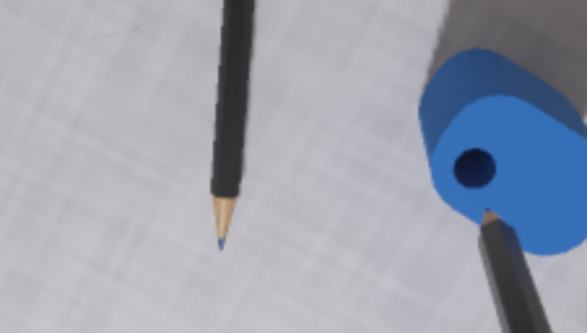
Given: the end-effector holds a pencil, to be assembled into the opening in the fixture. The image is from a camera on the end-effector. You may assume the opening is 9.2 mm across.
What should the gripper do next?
It's lined up and straight, so slide it straight in.
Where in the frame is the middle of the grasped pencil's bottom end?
[487, 209]
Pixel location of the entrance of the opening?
[474, 168]
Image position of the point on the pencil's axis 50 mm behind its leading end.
[521, 315]
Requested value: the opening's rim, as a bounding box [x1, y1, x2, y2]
[453, 148, 496, 189]
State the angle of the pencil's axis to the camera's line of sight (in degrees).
21°
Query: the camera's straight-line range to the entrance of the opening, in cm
27.6 cm
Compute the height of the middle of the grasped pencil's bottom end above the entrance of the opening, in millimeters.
24 mm
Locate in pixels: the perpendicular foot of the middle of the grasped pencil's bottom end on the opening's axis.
[487, 207]
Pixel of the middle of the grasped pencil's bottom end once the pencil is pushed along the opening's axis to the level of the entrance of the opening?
[474, 170]
